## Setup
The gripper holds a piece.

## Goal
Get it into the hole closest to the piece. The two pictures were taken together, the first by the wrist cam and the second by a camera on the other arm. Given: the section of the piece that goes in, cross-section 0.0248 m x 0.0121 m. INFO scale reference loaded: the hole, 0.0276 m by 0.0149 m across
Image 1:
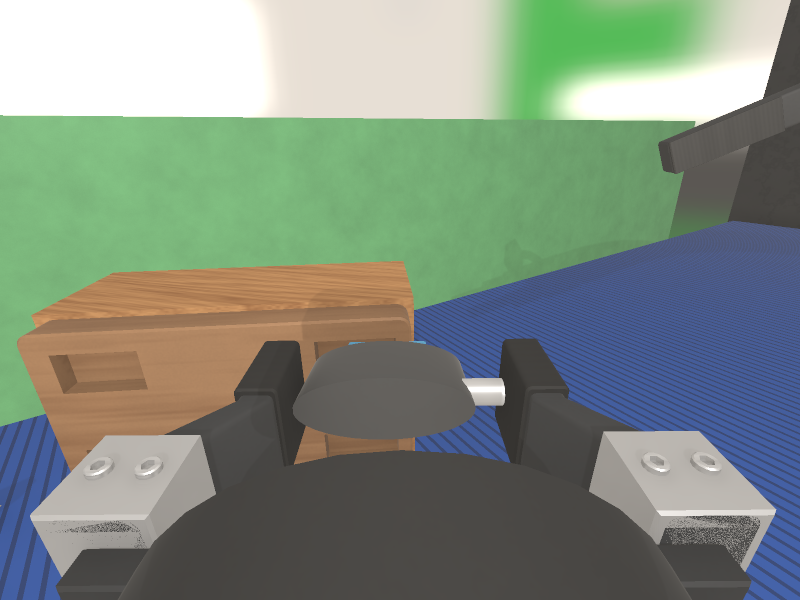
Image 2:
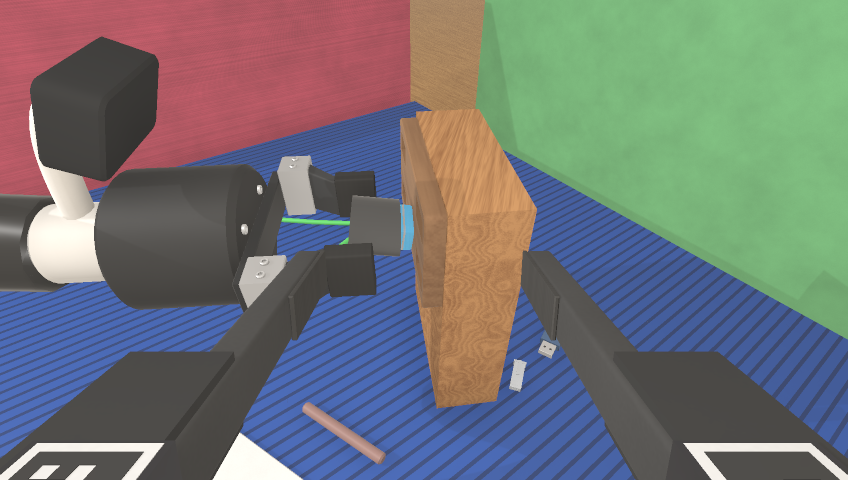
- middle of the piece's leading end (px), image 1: (387, 357)
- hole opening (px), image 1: (356, 358)
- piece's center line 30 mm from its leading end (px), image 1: (384, 402)
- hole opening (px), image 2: (419, 219)
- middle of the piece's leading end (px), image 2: (411, 227)
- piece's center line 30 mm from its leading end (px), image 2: (356, 223)
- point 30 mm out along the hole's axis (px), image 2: (366, 223)
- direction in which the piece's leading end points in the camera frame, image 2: [0.99, 0.07, 0.15]
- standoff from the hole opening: 5.6 mm
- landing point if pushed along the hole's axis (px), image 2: (421, 226)
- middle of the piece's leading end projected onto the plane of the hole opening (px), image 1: (387, 349)

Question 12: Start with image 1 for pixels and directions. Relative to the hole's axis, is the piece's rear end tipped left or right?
left

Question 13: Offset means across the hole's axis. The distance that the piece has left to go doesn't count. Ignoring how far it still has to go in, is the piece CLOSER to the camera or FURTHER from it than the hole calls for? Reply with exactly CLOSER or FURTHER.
CLOSER

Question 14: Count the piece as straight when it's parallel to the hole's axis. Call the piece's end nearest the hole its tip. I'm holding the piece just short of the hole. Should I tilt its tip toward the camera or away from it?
Toward the camera.

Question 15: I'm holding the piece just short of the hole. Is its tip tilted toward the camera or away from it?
Away from the camera.

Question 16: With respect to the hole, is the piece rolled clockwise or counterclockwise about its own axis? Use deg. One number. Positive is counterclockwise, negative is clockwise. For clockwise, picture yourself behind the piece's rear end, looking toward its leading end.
-1

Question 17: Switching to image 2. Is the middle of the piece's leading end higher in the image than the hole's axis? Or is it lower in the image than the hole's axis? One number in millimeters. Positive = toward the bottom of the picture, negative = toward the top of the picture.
4.2

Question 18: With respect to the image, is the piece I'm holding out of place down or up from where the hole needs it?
down
